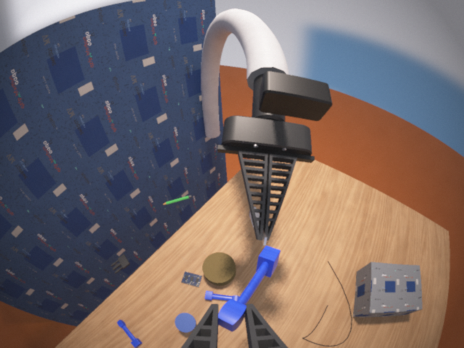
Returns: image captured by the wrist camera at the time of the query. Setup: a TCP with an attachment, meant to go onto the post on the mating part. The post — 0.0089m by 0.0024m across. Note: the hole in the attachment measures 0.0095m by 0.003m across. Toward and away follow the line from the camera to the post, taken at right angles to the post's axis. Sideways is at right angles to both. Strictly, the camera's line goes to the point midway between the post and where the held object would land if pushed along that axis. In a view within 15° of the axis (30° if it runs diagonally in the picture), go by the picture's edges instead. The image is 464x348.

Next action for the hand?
Swing the attachment's back end 33.9° to the right, pivoting on its leading end. Shift the attachment 1.6 mm nearer to the camera. Then guide it straight on.

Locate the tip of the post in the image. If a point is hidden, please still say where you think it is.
(265, 241)

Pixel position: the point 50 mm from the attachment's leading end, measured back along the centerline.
(244, 297)

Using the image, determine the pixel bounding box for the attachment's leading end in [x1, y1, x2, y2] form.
[262, 245, 280, 266]

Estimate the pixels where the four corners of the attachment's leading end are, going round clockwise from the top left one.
(265, 245), (280, 250), (276, 266), (262, 261)

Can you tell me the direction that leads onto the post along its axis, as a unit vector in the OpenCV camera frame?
[0.00, -0.06, 1.00]

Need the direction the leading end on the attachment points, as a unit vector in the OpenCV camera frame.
[0.51, -0.27, 0.82]

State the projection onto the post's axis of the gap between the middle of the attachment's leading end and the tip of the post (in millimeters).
30.0 mm

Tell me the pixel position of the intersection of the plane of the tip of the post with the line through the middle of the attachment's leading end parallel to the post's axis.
(265, 242)
